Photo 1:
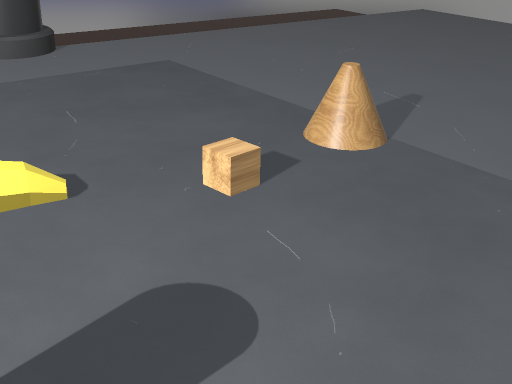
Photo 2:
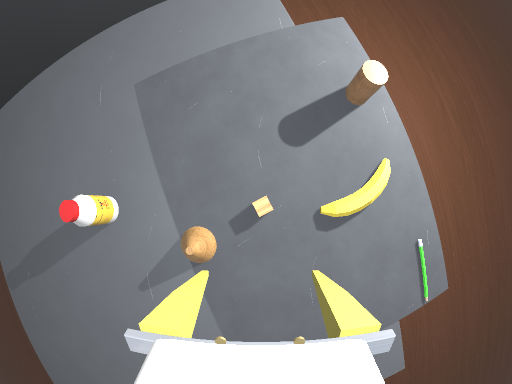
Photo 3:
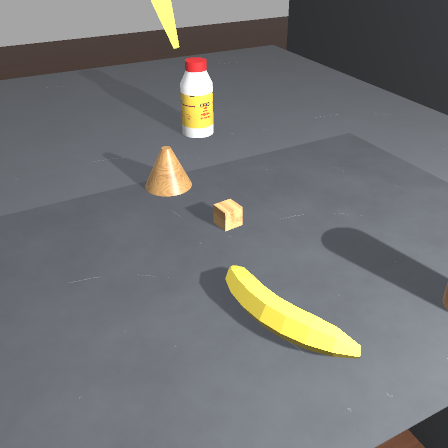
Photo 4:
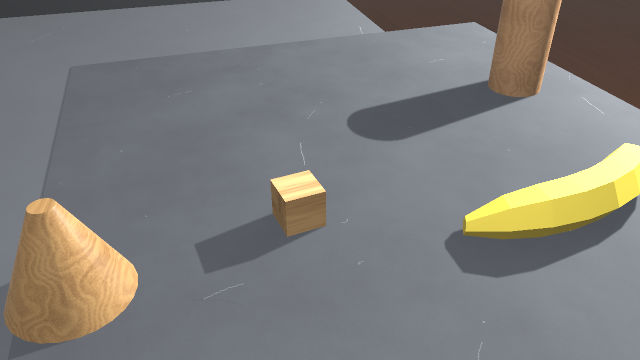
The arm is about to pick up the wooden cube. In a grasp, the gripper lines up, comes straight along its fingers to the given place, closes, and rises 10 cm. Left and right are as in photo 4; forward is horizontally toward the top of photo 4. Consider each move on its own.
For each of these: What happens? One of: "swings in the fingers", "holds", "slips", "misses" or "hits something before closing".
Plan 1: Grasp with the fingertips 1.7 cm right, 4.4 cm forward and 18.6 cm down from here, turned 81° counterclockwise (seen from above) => slips
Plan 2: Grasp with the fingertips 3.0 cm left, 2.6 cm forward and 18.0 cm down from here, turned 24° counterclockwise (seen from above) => hits something before closing
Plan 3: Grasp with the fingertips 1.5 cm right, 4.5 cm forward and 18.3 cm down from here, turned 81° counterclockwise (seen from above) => slips
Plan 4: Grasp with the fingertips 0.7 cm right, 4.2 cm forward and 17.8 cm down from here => holds
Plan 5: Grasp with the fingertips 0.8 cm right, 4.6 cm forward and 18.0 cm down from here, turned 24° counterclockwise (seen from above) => holds
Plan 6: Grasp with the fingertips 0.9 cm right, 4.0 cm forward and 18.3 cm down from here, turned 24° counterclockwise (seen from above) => holds
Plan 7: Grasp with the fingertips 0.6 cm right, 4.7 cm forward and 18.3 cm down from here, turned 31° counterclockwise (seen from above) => holds
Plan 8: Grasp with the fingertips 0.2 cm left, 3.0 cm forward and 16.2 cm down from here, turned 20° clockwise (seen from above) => misses
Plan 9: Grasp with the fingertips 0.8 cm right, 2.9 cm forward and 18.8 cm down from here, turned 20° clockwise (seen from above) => slips
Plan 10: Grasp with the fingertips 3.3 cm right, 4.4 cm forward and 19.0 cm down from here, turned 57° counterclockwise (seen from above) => misses
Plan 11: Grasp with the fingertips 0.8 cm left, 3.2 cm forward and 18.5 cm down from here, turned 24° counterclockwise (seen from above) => slips
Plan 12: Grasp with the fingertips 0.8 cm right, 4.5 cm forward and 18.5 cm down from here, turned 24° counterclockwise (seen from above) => holds
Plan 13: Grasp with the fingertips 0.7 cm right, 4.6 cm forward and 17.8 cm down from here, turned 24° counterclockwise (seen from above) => holds
